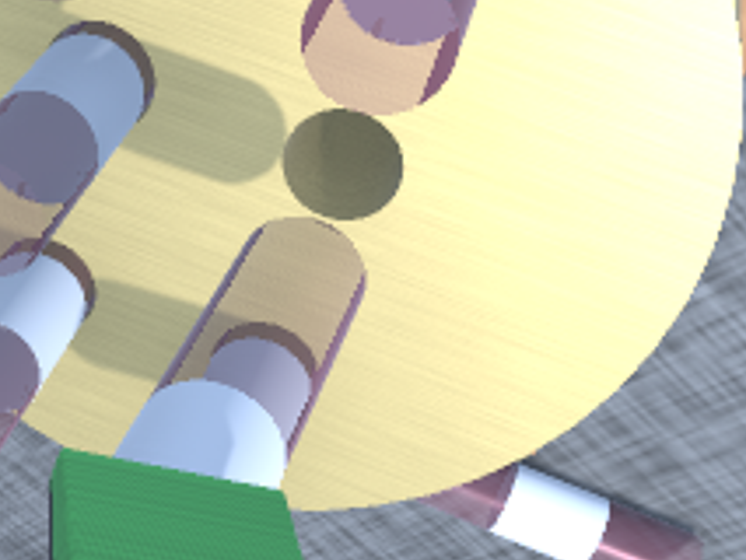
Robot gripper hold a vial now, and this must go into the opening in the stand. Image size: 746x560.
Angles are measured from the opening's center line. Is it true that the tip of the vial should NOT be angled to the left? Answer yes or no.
no
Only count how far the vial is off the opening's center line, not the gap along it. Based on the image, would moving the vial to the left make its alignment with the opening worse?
No
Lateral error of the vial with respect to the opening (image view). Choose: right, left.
Right
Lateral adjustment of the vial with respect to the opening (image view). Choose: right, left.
Left
